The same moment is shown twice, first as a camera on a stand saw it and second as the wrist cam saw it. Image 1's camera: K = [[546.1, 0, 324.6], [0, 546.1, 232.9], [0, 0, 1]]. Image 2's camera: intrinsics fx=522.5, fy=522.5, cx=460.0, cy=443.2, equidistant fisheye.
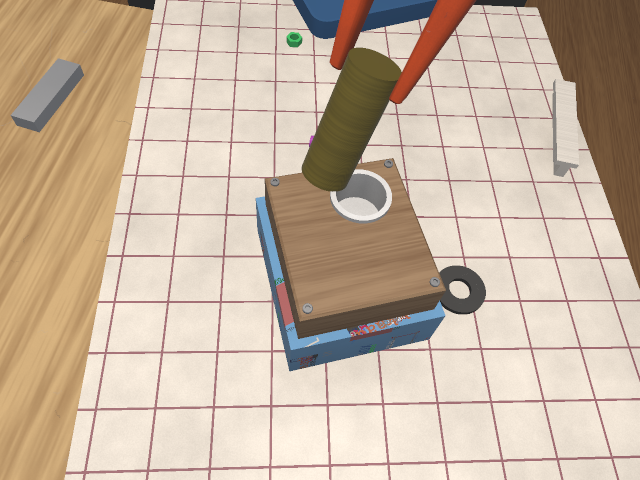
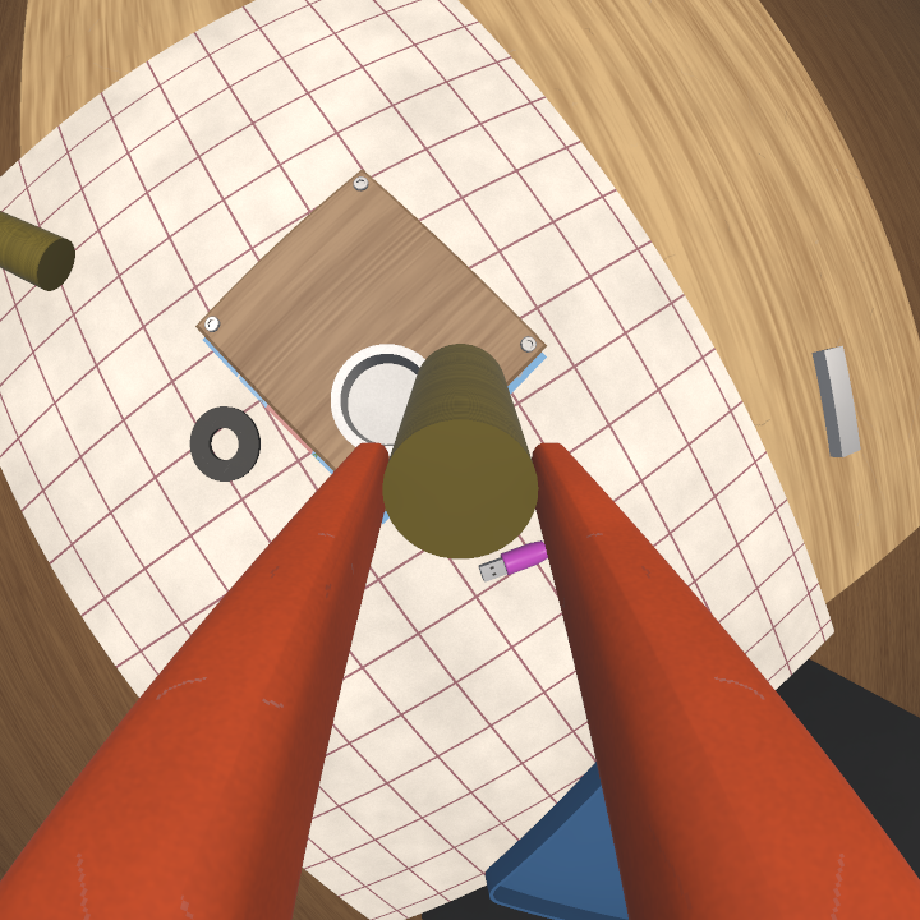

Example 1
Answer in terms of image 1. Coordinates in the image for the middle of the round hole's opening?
(361,194)
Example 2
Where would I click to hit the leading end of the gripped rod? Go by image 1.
(324,174)
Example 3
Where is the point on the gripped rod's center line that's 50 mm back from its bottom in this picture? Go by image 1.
(355,107)
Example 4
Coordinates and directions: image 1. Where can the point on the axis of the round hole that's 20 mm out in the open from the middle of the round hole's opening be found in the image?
(365,174)
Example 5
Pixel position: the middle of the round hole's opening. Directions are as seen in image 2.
(386,399)
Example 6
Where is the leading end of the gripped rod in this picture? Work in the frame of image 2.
(460,388)
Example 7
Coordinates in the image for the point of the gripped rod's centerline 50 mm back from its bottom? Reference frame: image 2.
(460,442)
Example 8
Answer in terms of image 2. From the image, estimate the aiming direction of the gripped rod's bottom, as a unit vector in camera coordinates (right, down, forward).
[0.00, -0.36, 0.93]
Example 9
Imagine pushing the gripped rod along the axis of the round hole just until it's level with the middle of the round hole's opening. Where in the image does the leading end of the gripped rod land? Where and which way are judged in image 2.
(458,389)
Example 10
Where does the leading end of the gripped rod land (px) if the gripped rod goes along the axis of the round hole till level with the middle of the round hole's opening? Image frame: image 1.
(324,179)
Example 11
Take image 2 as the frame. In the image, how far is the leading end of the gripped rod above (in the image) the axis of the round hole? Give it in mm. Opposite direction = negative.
3.5
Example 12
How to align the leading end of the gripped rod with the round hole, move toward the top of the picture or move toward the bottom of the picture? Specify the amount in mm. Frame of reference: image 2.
down, 3.5 mm
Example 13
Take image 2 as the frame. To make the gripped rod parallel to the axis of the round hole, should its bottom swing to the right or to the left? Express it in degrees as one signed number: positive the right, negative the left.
-6
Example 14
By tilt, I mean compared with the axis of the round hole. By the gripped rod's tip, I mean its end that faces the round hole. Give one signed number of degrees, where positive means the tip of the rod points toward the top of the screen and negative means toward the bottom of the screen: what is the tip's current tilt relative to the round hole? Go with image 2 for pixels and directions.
20
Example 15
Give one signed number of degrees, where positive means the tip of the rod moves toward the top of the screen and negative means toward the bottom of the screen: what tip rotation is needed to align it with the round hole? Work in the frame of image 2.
-20
